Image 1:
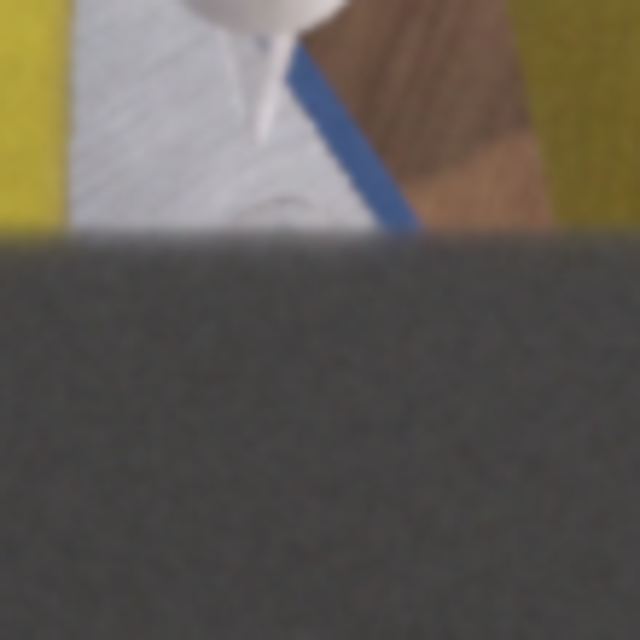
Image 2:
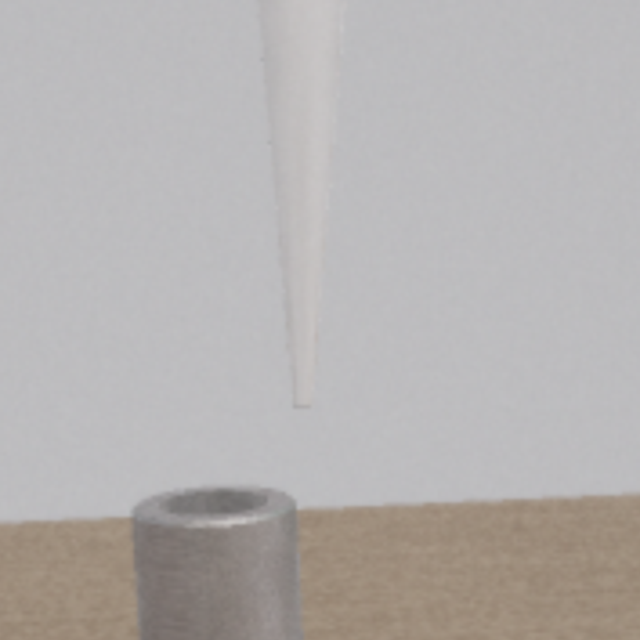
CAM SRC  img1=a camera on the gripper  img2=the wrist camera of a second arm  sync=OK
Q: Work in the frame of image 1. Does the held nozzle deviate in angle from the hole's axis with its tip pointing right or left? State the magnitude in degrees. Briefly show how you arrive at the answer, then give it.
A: Tip at [255, 135]
20 mm back along its center line: [257, 45]
If it were straight, that would be at [265, 62]
The difference has a component of 7.4 px left
At about 13.46 px/mm, that's 7.4 / 13.46 = 0.5 mm
Its back end leans asin(0.5 / 20) = 1° that way, so its tip points right
Answer: right, 1°
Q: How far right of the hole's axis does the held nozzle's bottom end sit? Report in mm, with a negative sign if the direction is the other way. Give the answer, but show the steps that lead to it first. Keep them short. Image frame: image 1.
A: Tip at [255, 135], hole at [287, 289]
Gap along the axis ≈ 6.8 mm
Pushed straight in, it lands at [252, 157]
Its miss has a component of 29.8 px left
Scale that way ≈ 12.08 px/mm
Offset = 29.8 / 12.08 = 2.5 mm
Answer: -2.5
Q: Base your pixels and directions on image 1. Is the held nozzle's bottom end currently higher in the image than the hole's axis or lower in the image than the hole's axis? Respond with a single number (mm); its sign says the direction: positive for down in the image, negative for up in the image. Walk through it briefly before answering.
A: Tip at [255, 135], hole at [287, 289]
Gap along the axis ≈ 6.8 mm
Pushed straight in, it lands at [252, 157]
Its miss has a component of 132.0 px up in the image
Scale that way ≈ 13.03 px/mm
Offset = 132.0 / 13.03 = 10.1 mm
Answer: -10.1
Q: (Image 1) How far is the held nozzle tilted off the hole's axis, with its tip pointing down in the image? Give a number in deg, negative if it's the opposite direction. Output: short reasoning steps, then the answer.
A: Tip at [255, 135]
20 mm back along its center line: [257, 45]
If it were straight, that would be at [265, 62]
The difference has a component of 17.2 px up in the image
At about 13.85 px/mm, that's 17.2 / 13.85 = 1.2 mm
Its back end leans asin(1.2 / 20) = 3° that way, so its tip points down in the image
Answer: 3
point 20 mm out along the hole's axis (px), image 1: [301, 231]
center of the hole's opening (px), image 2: [213, 502]
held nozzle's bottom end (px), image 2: [302, 405]
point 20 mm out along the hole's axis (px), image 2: [200, 267]
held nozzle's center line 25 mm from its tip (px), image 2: [301, 114]
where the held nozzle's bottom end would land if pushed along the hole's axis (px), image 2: [306, 481]
